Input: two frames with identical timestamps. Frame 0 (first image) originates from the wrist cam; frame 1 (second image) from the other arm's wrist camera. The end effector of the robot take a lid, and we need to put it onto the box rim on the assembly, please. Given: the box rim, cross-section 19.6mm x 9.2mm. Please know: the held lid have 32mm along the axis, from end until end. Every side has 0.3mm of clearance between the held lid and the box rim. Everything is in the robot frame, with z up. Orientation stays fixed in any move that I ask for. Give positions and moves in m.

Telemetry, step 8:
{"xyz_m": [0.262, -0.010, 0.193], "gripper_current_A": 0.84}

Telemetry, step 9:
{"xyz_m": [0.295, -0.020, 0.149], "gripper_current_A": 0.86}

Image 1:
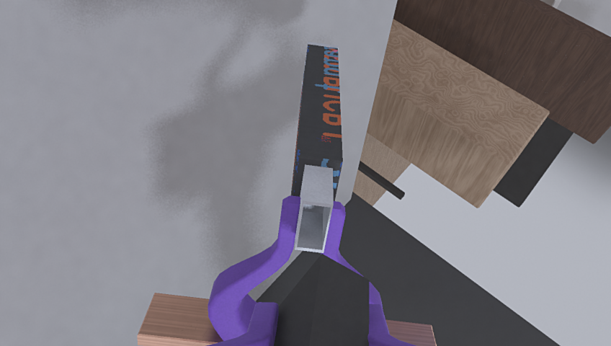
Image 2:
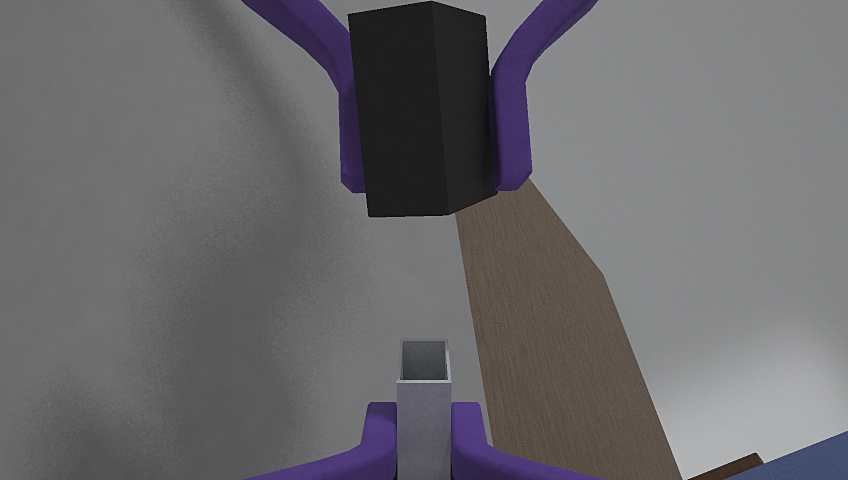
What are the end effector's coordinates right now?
[0.295, -0.020, 0.149]

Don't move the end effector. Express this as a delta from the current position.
[0.000, 0.000, 0.000]
